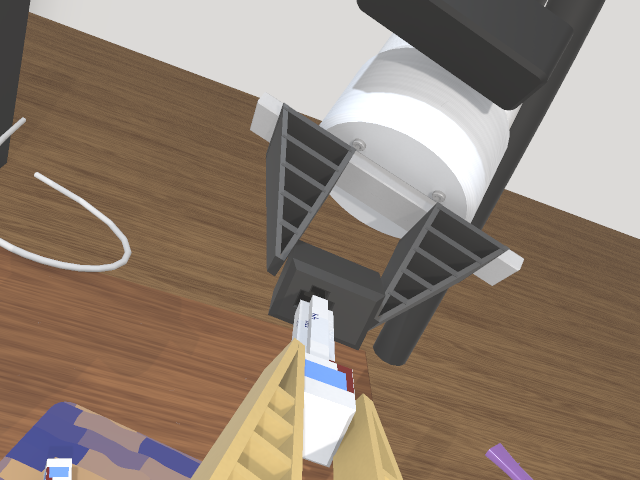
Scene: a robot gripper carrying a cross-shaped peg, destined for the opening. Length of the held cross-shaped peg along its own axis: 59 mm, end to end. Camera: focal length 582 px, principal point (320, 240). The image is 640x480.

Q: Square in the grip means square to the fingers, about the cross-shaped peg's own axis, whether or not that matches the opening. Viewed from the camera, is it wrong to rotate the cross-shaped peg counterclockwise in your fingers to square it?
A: Yes

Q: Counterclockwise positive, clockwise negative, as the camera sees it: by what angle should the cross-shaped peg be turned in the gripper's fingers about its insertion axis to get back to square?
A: -20°

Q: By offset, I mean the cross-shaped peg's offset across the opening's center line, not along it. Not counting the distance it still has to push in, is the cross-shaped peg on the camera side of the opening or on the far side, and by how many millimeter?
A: On the camera side, 1.4 mm.
